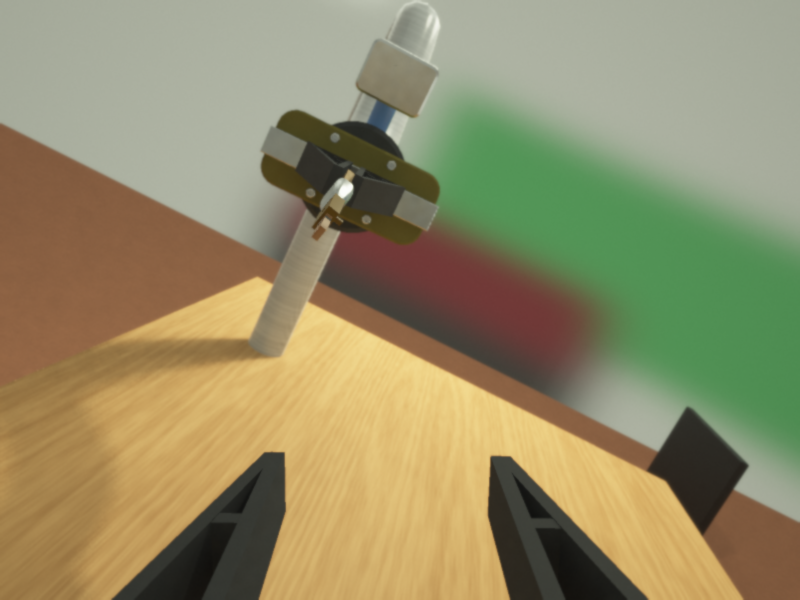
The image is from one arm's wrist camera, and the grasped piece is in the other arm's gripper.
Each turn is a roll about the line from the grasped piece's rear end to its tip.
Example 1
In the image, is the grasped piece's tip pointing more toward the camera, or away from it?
toward

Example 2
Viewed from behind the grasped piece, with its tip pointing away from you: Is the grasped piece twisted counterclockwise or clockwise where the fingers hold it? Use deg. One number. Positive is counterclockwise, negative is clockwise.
14.5

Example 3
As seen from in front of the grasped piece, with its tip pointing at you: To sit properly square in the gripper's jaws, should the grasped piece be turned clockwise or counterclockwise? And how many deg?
counterclockwise, 14.5°

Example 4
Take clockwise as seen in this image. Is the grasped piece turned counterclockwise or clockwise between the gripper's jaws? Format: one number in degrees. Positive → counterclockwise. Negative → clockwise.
-14.5

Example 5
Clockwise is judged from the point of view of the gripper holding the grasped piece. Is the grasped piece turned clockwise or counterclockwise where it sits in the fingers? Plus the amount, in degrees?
counterclockwise, 14.5°
